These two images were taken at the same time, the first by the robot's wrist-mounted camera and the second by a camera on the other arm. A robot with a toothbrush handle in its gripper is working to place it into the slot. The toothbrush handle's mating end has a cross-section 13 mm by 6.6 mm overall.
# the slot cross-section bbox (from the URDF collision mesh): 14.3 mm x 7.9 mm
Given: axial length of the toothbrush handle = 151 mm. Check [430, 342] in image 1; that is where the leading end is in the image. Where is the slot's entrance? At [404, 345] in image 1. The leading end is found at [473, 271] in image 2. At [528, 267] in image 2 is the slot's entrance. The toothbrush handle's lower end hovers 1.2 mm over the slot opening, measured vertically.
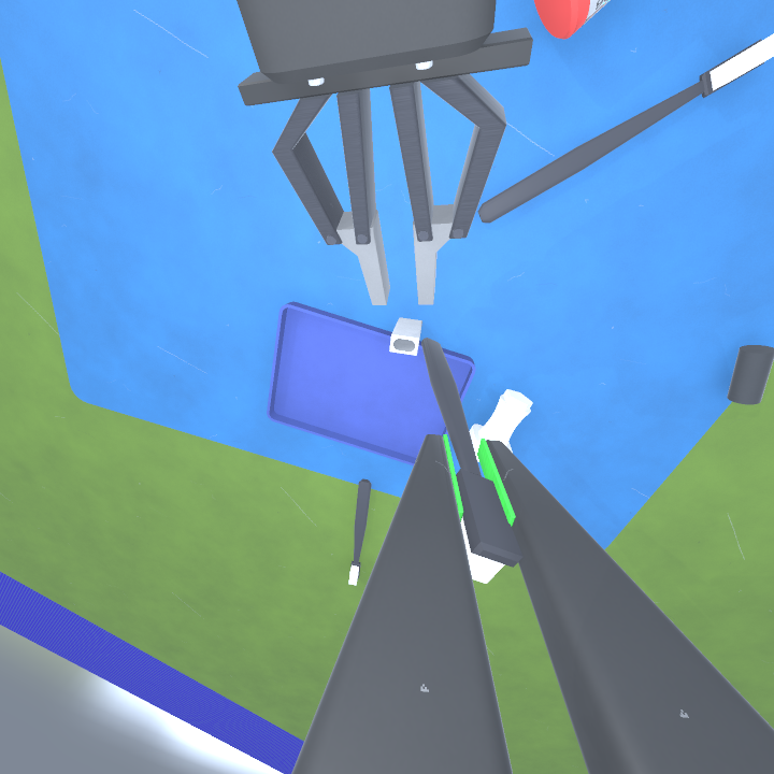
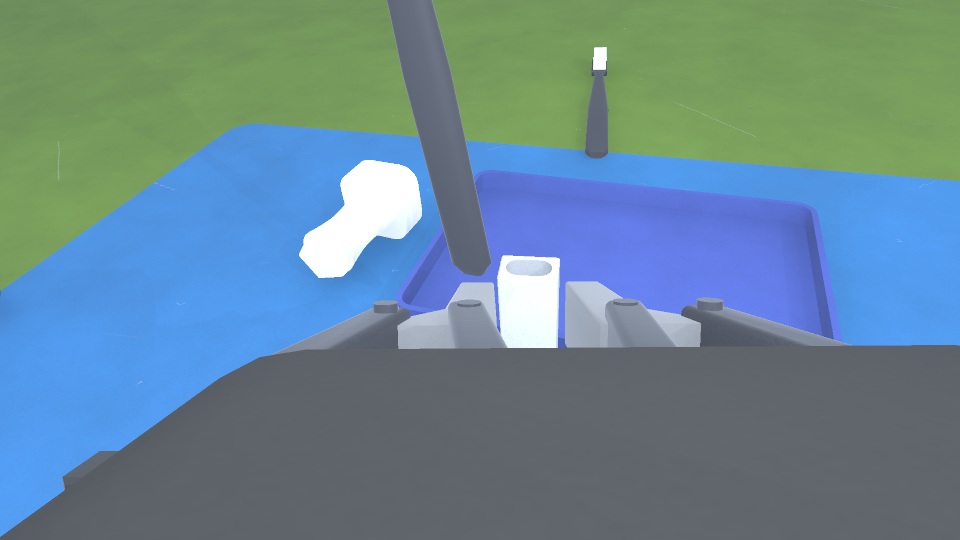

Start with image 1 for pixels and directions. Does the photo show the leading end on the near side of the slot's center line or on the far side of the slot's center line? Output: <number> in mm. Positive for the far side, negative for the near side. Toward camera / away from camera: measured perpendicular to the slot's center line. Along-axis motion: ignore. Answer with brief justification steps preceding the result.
Image 1: leading end at [430, 342], slot at [404, 345]
Image 2: leading end at [473, 271], slot at [528, 267]
Let g be the gap along the axis, d the offset away from image 1's camera, and s the offset to the right in image 1
s ≈ 16.5 mm
In image 1 it looks -6.1 mm out along the axis: 0.31 g + 0.94 d - 0.12 s = -6.1
In image 2 it looks -0.8 mm out along the axis: 0.78 g + 0.62 d + 0.08 s = -0.8
Solving: g = 1.0 mm, d = -4.7 mm
Answer: -4.7
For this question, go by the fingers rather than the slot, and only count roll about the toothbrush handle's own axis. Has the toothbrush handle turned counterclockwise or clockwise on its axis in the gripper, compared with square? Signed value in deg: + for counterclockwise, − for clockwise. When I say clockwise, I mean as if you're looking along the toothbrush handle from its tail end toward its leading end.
-20
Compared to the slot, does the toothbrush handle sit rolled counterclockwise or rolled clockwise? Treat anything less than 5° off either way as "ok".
Clockwise
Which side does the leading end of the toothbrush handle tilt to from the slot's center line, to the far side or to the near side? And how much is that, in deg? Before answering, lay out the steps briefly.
Leading end at [430, 342]
50 mm back along its center line: [440, 374]
If it were straight, that would be at [428, 372]
The difference has a component of 0.0 px to the near side
At about 1.86 px/mm, that's 0.0 / 1.86 = 0.0 mm
Its tail end leans asin(0.0 / 50) = 0° that way
Answer: 0°
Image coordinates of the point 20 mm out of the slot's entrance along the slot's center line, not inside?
[401, 355]
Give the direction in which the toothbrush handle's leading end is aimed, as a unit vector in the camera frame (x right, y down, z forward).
[0.02, -0.44, 0.90]
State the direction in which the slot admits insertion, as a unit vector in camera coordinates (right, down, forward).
[0.14, -0.42, 0.90]
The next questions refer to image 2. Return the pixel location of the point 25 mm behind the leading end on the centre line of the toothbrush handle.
[457, 202]
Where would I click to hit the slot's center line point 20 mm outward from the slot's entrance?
[527, 213]
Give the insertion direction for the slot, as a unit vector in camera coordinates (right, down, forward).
[0.07, 0.78, 0.62]
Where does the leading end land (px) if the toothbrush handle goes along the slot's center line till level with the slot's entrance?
[474, 274]
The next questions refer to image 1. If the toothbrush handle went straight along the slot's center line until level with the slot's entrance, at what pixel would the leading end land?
[430, 342]
